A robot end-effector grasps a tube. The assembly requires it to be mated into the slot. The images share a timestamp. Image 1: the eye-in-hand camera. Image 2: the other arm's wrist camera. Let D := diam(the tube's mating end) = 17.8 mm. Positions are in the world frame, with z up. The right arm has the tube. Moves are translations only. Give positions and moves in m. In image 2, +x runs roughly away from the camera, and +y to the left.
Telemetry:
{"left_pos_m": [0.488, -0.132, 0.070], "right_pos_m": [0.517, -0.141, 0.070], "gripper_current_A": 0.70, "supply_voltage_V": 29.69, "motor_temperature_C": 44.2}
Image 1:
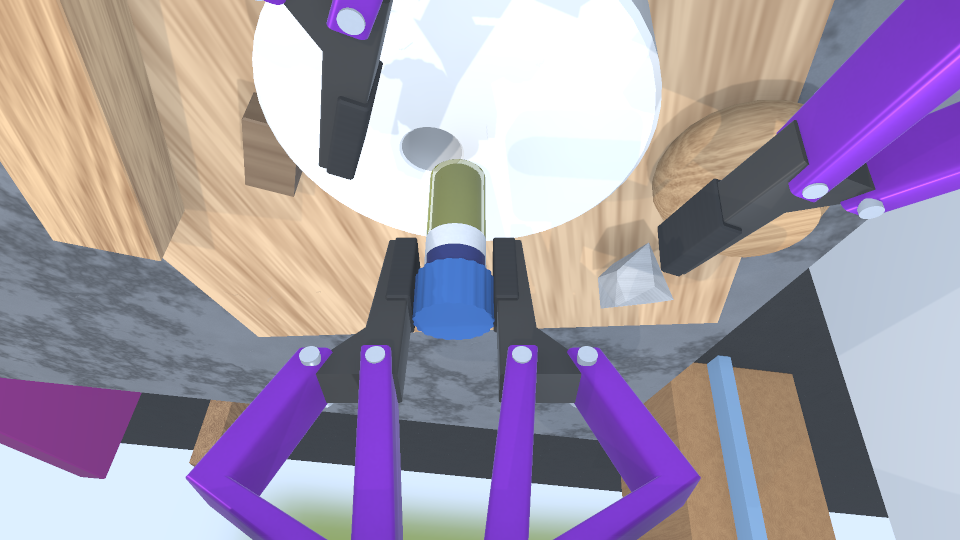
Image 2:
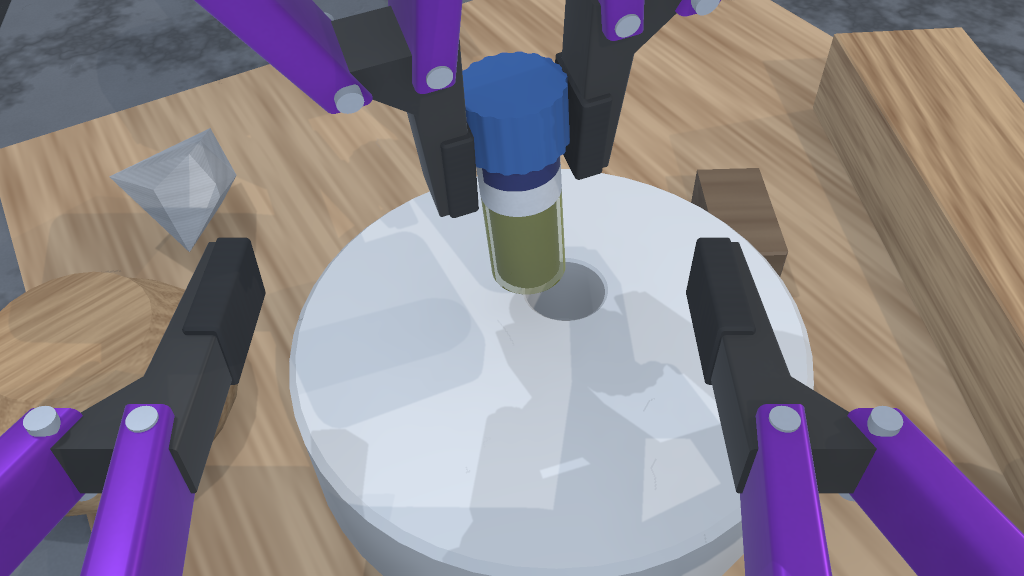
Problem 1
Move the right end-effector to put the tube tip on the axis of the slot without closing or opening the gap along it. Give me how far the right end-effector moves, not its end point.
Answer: [0.003, -0.009, 0.000]
